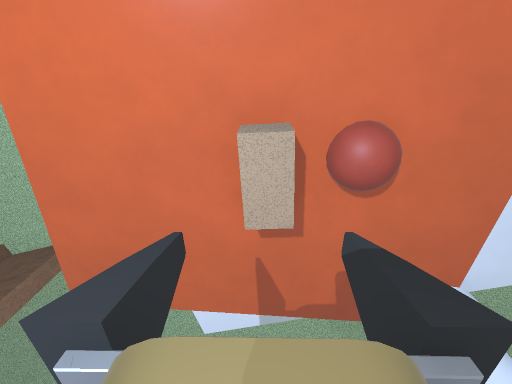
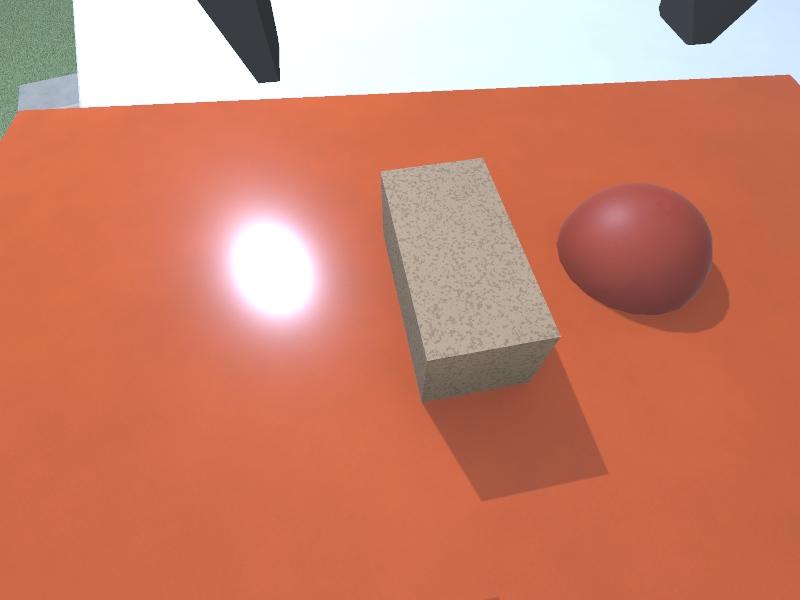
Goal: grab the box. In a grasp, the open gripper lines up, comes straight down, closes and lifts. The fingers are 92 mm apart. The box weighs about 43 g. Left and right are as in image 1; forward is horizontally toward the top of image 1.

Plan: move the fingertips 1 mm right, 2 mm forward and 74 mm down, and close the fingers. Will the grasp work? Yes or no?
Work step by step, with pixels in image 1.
Open fingertips: (210, 187) and (318, 187)
Their height above the table: 44 mm
Way in: clear.
Between the pads: nothing. They close 2 mm short of it.
Answer: No
